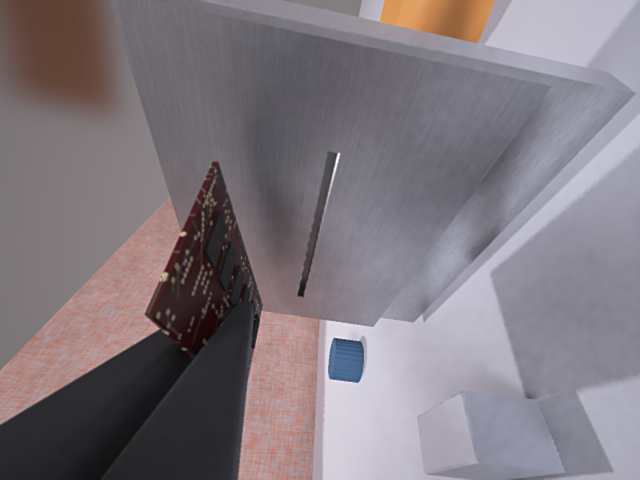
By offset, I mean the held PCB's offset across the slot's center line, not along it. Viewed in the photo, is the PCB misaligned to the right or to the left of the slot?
Left
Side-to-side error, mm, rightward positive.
-25.9 mm
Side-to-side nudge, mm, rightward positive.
25.9 mm
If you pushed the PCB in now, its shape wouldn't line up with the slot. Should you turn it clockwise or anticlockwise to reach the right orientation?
Turn it clockwise.
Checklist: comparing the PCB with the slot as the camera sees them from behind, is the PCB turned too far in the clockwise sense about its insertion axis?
No
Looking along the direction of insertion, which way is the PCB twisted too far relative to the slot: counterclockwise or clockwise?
counterclockwise
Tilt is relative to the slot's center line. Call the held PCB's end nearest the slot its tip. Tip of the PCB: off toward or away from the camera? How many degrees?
Toward, 2°
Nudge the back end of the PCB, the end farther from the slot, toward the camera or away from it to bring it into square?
Toward the camera
